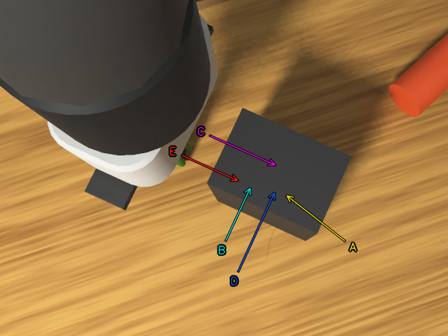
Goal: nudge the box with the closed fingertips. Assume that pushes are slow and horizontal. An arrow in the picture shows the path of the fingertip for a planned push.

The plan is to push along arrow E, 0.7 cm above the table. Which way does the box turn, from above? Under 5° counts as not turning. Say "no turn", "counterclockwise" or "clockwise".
no turn
